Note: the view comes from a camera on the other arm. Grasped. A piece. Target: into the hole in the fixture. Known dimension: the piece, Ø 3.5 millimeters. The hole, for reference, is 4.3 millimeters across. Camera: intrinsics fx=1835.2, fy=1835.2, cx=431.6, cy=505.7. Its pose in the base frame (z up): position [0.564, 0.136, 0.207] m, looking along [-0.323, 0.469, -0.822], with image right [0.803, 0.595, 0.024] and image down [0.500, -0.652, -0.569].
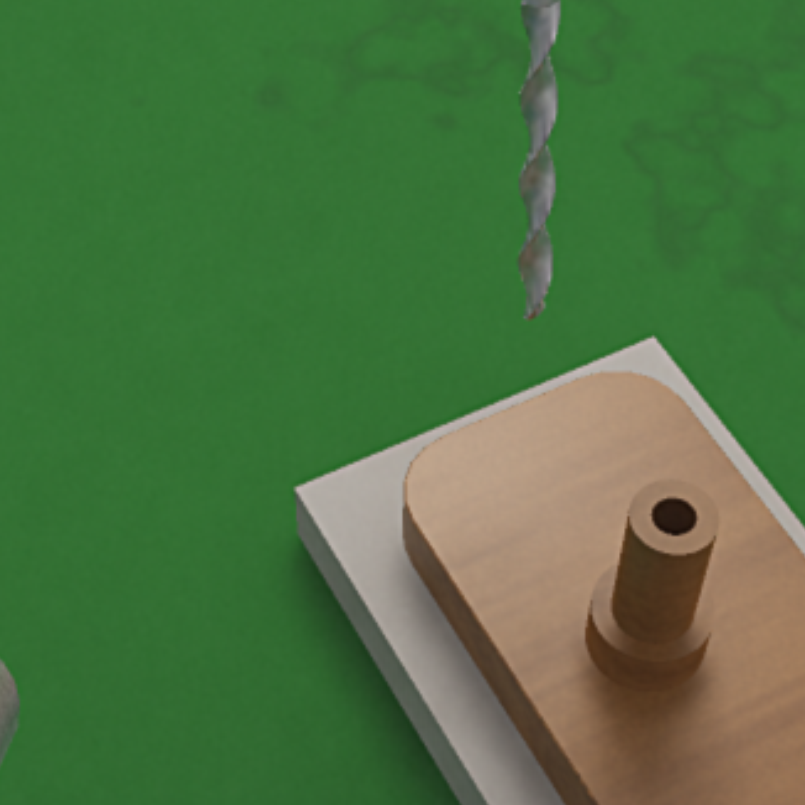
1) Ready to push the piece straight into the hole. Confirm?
Not yet. Swing the piece's rear end 4.9° right and 13.1° to the near side, pivoting on its lower end. Move the piece 16 mm right and 22 mm to the near side. Then guide it straight in.
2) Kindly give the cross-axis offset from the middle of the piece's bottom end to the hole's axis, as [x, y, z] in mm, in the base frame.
[24.3, -12.3, 0.0]
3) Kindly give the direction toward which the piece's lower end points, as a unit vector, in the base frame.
[0.18, -0.16, -0.97]
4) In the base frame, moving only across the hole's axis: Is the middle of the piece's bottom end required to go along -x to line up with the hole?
no
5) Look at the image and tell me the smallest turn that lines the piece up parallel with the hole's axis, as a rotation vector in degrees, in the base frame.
[9, 10, 0]
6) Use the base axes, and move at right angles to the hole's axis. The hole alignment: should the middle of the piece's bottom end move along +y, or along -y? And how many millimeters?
-y, 12 mm
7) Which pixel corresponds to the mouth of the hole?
[674, 516]
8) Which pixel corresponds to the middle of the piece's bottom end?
[534, 310]
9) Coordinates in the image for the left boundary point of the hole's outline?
[651, 512]
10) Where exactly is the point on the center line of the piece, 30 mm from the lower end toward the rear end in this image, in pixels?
[539, 34]
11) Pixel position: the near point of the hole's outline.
[671, 535]
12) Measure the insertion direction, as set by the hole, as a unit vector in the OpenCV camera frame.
[-0.02, 0.57, 0.82]
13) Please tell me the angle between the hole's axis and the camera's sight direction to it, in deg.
35.4°
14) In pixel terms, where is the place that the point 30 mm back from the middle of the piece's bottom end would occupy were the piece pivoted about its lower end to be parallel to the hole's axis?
[558, 82]
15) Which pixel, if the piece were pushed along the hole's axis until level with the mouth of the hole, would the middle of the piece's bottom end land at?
[533, 313]
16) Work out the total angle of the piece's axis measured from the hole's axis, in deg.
13.9°
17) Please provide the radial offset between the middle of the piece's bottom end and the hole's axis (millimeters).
27 mm
